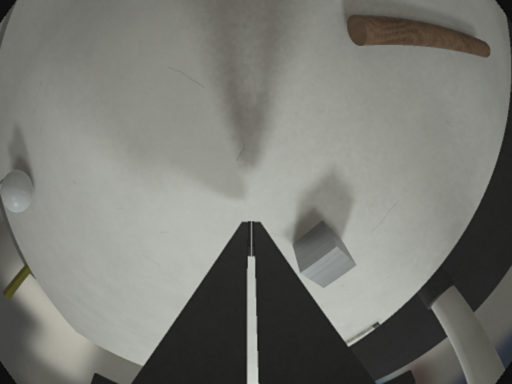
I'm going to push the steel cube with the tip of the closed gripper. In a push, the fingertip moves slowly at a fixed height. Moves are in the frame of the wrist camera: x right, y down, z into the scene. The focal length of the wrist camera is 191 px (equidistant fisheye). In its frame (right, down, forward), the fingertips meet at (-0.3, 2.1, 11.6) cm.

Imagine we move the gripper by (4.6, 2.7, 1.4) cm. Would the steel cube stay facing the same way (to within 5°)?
Yes.

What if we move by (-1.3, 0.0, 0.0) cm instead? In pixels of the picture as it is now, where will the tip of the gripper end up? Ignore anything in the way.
(229, 225)
